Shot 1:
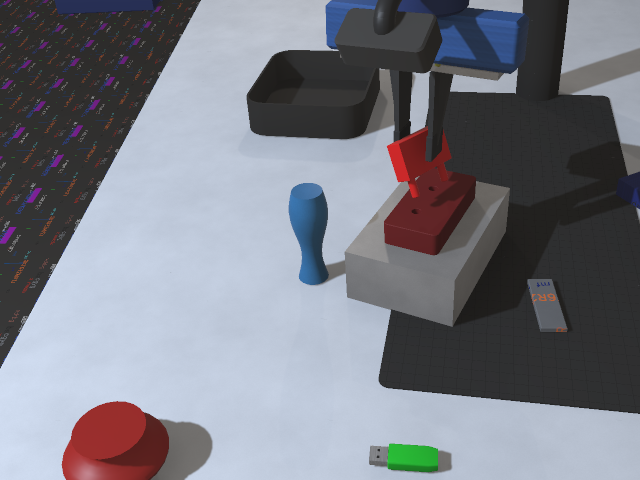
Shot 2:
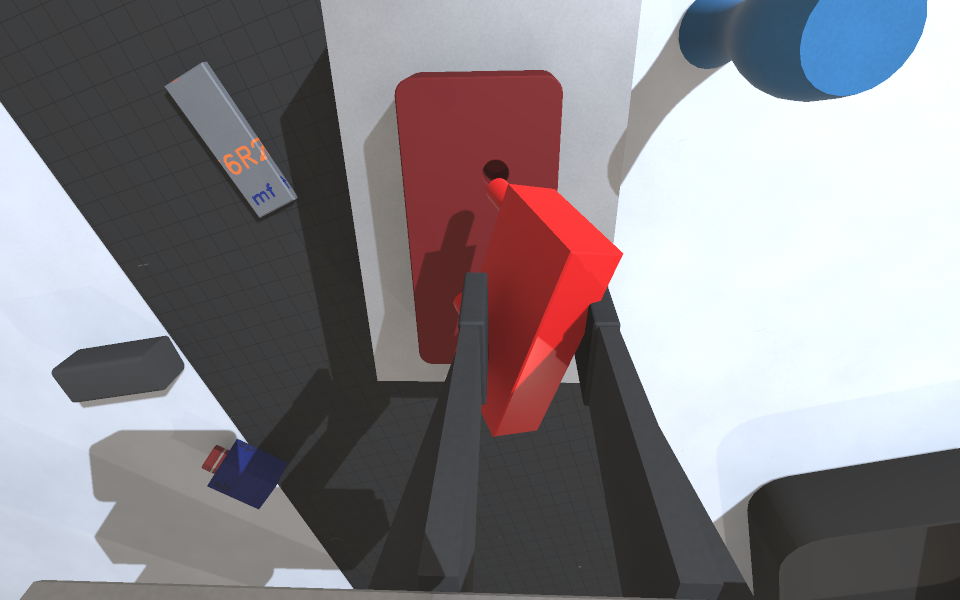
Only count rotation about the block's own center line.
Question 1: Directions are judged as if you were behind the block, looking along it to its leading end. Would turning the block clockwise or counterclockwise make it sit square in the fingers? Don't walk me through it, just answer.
counterclockwise
